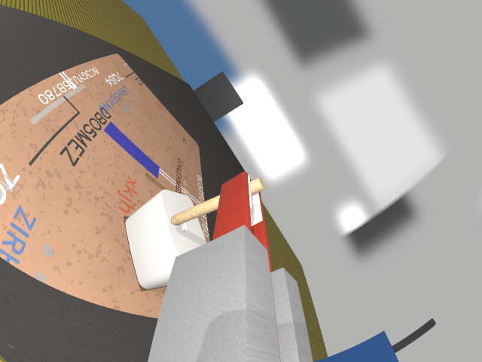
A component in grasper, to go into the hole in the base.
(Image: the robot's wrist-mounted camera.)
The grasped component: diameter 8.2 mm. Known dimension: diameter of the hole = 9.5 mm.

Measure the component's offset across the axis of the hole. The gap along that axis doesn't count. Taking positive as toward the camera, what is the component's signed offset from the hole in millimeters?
+14.0 mm
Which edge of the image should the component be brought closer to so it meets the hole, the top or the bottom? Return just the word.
bottom
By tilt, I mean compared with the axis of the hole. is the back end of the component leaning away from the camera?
no
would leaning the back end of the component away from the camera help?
yes
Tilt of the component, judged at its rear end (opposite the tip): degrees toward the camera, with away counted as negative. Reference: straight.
3°
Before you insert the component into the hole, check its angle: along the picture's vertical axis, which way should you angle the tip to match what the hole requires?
Down
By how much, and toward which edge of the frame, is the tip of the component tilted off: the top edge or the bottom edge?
7° toward the top edge
